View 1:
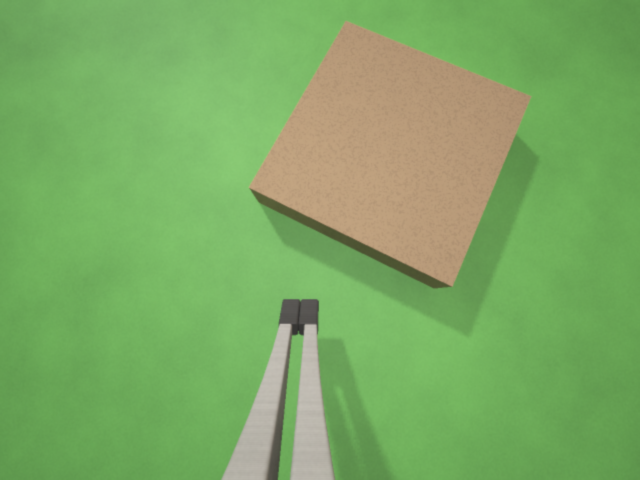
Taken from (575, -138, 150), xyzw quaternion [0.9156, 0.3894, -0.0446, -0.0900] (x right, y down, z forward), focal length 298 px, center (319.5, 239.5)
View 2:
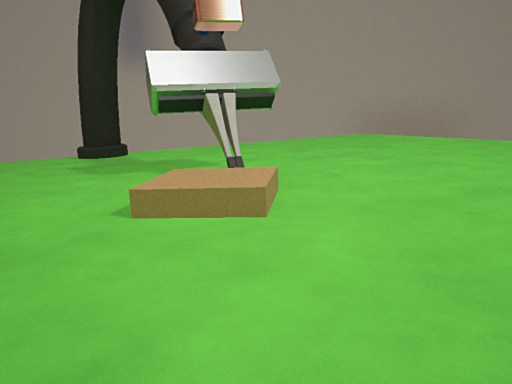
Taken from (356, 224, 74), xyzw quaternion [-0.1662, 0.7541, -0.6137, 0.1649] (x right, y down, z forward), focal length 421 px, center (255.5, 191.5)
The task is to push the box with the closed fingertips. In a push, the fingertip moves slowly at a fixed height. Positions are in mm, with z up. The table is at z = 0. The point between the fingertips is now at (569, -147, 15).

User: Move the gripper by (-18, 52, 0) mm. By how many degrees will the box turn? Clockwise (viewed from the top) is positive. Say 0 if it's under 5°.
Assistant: 0

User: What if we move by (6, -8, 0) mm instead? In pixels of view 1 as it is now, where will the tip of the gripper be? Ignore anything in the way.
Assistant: (296, 327)
